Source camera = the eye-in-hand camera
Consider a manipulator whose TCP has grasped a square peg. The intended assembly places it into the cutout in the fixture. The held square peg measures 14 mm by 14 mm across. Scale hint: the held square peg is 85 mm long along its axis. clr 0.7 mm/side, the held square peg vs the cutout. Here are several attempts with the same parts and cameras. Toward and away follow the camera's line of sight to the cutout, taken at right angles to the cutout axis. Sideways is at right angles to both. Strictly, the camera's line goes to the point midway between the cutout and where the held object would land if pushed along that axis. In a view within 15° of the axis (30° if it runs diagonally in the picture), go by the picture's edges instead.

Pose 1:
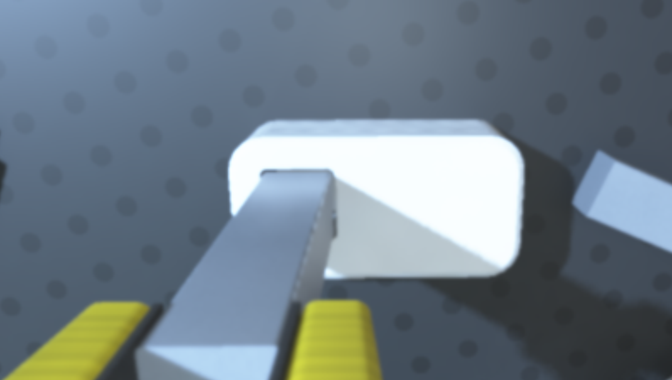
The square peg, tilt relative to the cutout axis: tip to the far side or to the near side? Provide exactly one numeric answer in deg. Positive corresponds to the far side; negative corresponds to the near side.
0.0

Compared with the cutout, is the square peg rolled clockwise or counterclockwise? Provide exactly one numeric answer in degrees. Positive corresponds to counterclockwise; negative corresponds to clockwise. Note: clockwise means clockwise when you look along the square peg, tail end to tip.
0.0

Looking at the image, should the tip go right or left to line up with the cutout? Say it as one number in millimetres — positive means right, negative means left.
0.0
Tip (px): (298, 205)
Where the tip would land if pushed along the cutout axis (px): (298, 205)
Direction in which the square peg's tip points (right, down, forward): [-0.02, -0.33, 0.94]

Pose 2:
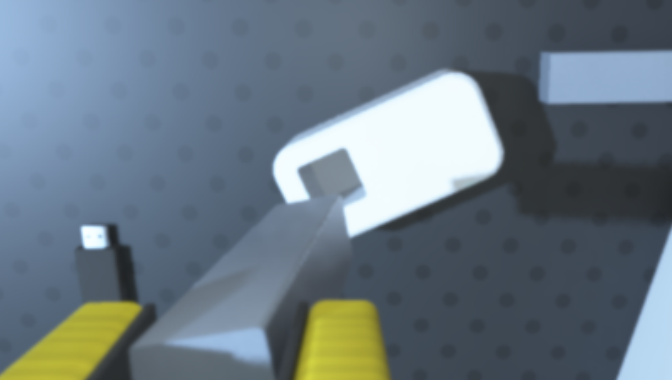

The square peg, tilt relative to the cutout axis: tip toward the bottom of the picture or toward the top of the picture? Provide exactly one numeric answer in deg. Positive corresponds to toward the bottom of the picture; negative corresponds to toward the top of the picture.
2.9

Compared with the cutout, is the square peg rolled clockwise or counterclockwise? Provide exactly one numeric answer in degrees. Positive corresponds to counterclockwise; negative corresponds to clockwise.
-13.8

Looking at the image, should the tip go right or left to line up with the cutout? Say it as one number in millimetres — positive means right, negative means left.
-0.1
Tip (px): (314, 231)
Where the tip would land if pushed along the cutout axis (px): (332, 183)
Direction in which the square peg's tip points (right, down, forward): [0.02, -0.26, 0.96]

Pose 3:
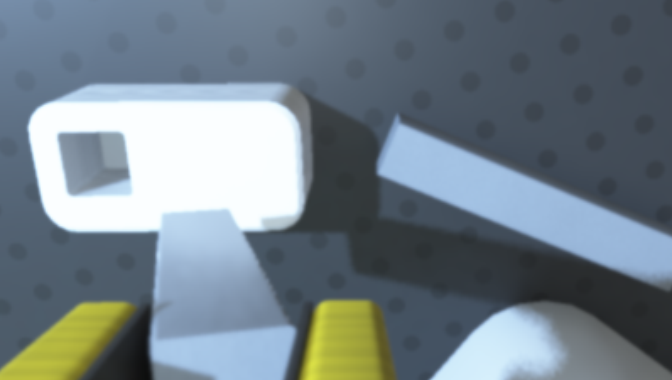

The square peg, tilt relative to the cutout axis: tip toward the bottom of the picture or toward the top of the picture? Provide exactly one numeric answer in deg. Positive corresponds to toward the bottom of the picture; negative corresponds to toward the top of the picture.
9.2

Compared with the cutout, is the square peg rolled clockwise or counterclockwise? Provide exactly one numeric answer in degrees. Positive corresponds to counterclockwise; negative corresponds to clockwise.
0.0

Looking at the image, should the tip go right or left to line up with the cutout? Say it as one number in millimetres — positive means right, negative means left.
-27.2
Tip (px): (198, 243)
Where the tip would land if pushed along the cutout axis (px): (219, 209)
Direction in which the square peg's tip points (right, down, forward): [-0.28, -0.23, 0.93]

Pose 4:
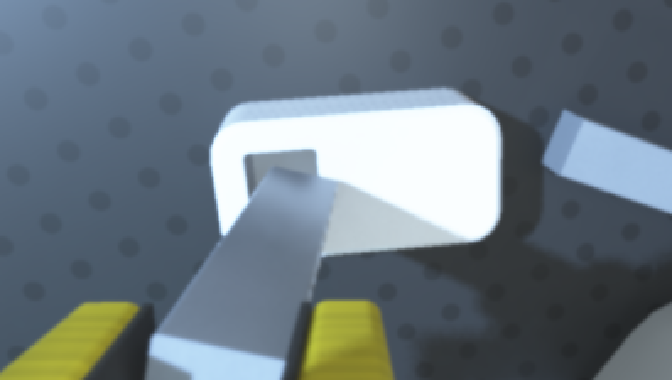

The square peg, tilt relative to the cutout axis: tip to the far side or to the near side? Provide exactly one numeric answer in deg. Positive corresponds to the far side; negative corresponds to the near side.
2.2

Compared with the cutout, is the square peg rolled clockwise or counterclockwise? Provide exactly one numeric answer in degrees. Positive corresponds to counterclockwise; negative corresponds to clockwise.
-17.1

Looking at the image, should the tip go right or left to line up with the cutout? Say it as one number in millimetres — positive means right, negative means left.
-3.0
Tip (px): (298, 205)
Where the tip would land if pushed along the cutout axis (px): (298, 201)
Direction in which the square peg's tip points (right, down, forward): [-0.02, -0.33, 0.94]

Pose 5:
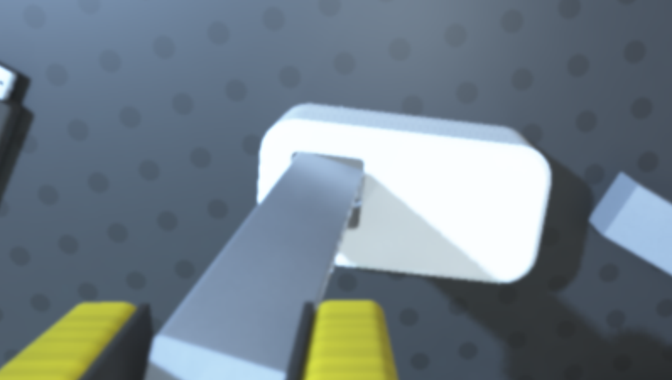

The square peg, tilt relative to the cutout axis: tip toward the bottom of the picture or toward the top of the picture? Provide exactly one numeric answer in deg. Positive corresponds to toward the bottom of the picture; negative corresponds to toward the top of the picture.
-1.6

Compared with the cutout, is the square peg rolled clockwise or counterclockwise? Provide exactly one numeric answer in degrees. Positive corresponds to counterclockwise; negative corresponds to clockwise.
-11.4

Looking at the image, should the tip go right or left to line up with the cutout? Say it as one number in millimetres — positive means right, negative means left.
0.4
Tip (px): (322, 192)
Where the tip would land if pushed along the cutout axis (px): (323, 189)
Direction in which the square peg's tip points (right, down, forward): [0.04, -0.37, 0.93]

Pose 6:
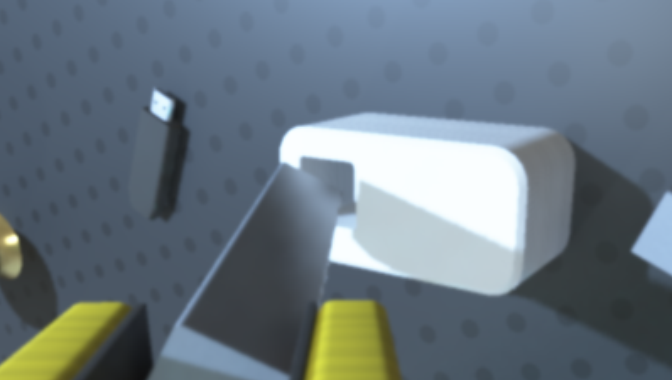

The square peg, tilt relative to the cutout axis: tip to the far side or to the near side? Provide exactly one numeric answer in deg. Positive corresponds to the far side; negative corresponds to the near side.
32.2

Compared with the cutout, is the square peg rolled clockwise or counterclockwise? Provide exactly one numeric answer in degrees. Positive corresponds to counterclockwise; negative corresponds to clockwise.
-28.9

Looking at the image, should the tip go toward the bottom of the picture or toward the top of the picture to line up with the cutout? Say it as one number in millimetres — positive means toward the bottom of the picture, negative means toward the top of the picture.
-0.6
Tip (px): (298, 205)
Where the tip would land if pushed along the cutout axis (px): (334, 193)
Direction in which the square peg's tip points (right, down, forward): [-0.02, -0.33, 0.94]

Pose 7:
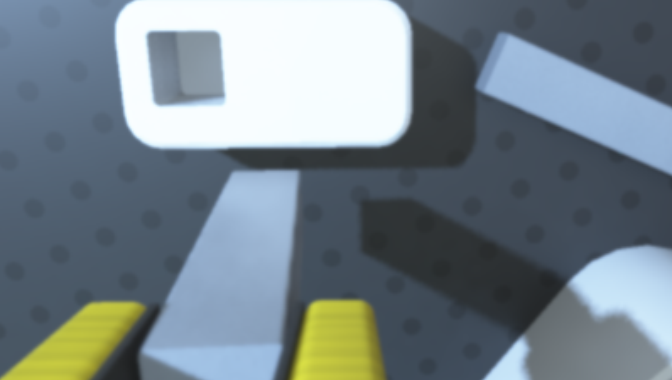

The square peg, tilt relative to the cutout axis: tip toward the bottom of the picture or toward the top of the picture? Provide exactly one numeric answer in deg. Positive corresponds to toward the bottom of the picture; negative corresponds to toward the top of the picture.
-0.2

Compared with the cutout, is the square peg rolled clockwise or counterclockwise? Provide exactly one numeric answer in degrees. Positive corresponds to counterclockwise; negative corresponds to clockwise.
0.0

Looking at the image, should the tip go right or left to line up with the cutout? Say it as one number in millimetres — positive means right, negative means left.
-16.7
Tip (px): (268, 204)
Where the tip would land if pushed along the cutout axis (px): (274, 192)
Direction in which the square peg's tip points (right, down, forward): [-0.10, -0.34, 0.94]
